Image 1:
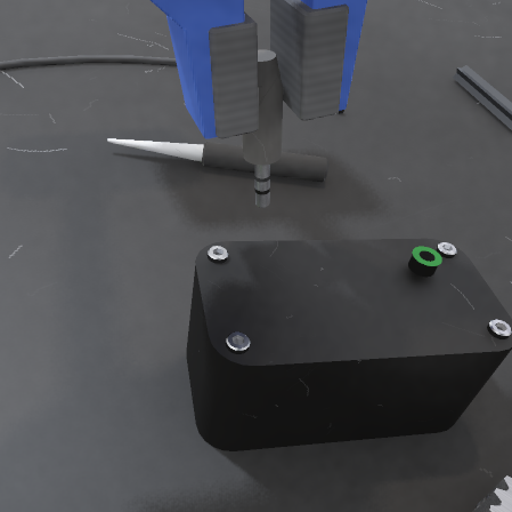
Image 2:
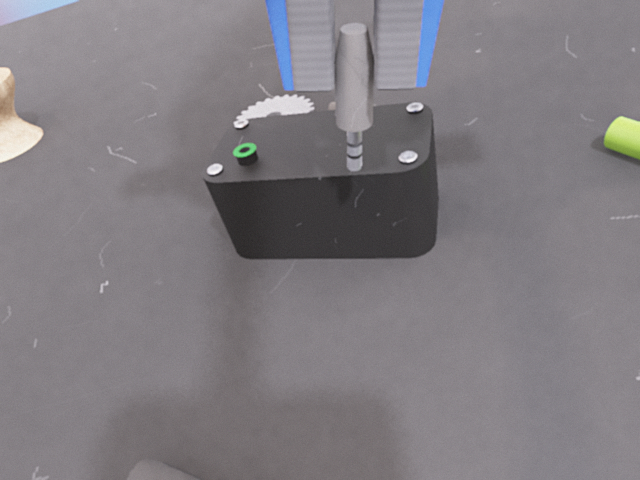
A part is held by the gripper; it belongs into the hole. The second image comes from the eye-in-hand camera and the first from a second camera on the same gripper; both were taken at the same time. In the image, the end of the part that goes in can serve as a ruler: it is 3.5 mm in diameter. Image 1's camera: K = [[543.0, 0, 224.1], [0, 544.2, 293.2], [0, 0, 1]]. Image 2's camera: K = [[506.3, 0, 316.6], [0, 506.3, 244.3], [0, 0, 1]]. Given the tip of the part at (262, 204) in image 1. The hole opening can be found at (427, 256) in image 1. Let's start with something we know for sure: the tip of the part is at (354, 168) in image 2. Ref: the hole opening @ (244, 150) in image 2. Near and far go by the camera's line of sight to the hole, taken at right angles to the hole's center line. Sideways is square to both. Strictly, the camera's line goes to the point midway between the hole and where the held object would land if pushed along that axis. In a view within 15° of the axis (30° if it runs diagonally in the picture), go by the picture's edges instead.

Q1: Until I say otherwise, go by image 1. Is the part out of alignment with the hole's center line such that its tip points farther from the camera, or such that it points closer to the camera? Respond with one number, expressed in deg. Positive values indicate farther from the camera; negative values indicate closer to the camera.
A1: 4

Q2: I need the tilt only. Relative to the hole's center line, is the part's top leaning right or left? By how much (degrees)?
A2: left, 9°

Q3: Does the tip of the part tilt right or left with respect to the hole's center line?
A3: right
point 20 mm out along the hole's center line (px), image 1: (462, 186)
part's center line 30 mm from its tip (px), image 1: (261, 86)
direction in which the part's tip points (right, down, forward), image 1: [0.05, 0.70, 0.71]
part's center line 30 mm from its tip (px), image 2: (354, 57)
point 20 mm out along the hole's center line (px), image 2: (222, 90)
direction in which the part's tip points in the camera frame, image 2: [0.05, 0.70, 0.71]
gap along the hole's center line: 2.7 mm
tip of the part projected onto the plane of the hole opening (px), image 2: (356, 176)
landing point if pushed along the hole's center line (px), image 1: (260, 213)

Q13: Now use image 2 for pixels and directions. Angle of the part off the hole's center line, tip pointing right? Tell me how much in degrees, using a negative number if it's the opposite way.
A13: -9

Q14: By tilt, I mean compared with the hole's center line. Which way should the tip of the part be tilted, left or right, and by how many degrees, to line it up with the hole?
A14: Right, 9 degrees
